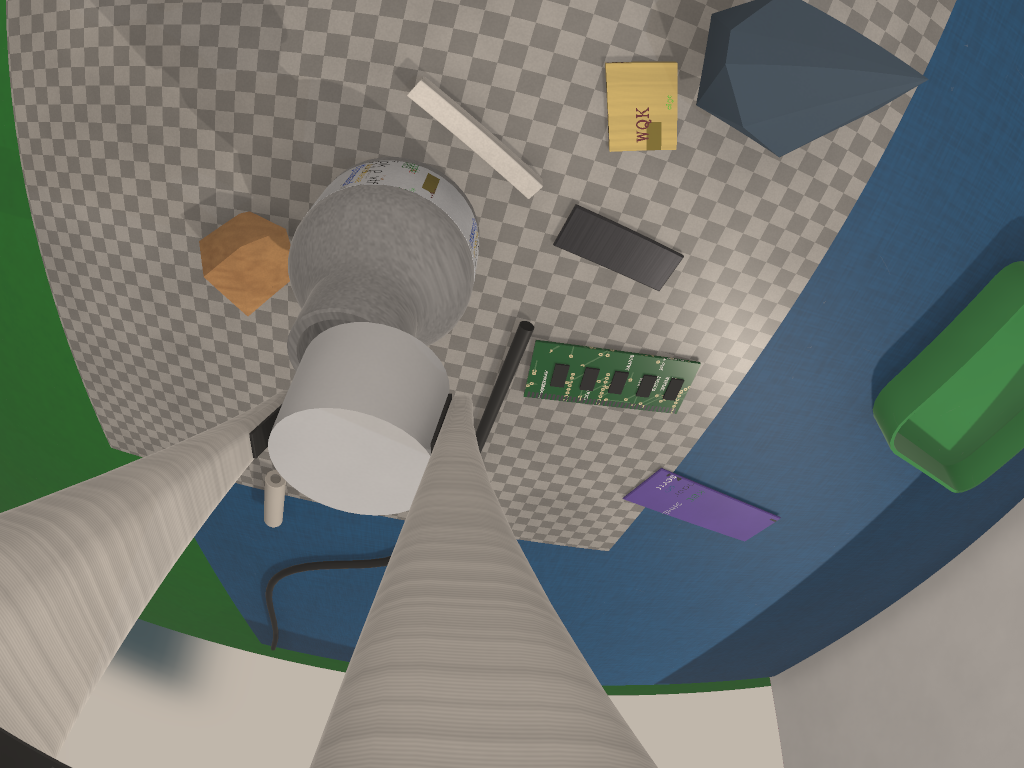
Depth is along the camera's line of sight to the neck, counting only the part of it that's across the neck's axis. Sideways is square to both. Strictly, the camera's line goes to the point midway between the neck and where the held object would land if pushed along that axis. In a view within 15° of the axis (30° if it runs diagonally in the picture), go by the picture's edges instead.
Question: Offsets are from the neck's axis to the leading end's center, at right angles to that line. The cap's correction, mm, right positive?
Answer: -9.6 mm
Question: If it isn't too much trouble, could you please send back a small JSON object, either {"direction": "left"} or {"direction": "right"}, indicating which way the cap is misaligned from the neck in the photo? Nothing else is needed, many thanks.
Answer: {"direction": "right"}
